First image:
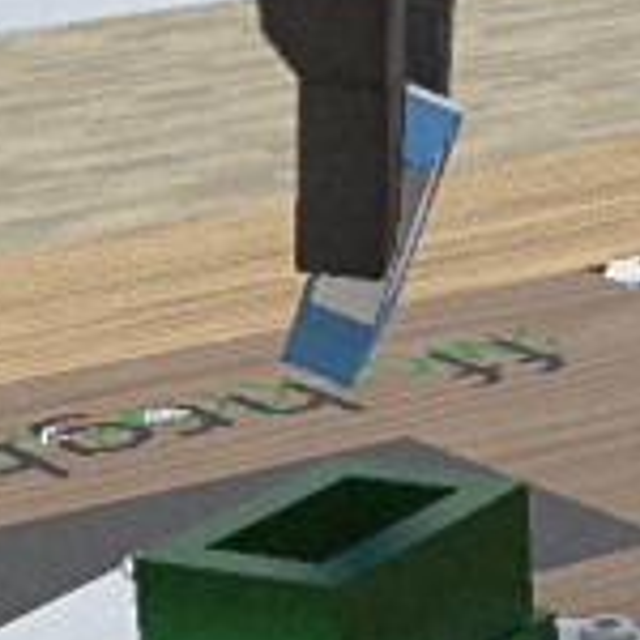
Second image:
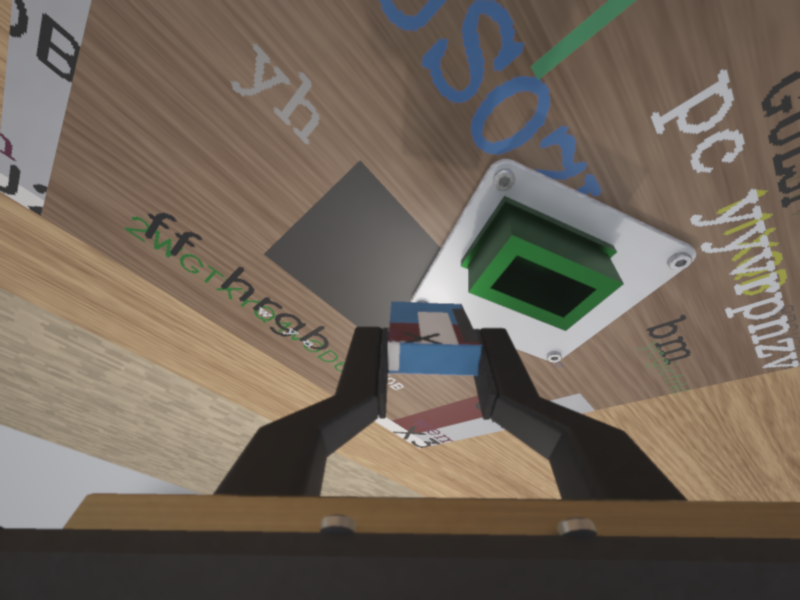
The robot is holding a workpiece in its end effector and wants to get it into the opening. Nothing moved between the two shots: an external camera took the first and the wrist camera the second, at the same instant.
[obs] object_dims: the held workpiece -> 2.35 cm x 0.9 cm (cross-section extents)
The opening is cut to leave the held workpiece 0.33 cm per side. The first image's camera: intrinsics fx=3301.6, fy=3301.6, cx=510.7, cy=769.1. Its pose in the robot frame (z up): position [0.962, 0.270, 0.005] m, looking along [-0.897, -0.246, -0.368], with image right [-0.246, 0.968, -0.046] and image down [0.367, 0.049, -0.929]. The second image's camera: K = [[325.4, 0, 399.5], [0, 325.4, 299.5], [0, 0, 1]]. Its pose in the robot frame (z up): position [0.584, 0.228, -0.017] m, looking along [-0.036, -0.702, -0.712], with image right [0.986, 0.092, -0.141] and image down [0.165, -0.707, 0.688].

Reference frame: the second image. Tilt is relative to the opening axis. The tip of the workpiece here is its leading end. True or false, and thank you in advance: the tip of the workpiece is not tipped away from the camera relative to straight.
False
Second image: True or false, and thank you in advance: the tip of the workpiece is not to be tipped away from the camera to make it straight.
True
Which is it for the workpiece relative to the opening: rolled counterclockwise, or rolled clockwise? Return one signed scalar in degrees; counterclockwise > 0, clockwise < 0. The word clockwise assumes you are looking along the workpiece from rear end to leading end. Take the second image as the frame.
+21
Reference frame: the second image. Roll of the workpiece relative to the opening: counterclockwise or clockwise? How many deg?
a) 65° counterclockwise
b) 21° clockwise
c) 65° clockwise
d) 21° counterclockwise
d
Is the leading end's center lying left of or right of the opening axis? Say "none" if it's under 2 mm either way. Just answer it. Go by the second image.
left
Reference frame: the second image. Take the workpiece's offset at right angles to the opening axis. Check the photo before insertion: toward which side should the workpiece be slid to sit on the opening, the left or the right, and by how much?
The right, 38.4 mm
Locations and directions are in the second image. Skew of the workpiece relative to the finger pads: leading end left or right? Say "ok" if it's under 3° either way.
ok
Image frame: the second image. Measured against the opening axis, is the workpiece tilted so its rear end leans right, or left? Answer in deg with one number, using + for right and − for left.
+12
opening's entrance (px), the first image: [334, 517]
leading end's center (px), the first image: [336, 339]
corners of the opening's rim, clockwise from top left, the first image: [199, 548], [348, 474], [463, 488], [319, 565]
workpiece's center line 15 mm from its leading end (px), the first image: [374, 231]
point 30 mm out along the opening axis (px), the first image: [316, 252]
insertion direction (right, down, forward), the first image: [0.05, 0.93, 0.37]
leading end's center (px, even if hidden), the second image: [425, 314]
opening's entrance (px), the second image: [541, 288]
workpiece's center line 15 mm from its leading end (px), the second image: [429, 334]
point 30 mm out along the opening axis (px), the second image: [560, 362]
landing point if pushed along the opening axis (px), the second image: [428, 293]
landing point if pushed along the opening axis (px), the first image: [342, 424]
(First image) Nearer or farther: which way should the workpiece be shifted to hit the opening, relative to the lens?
Nearer
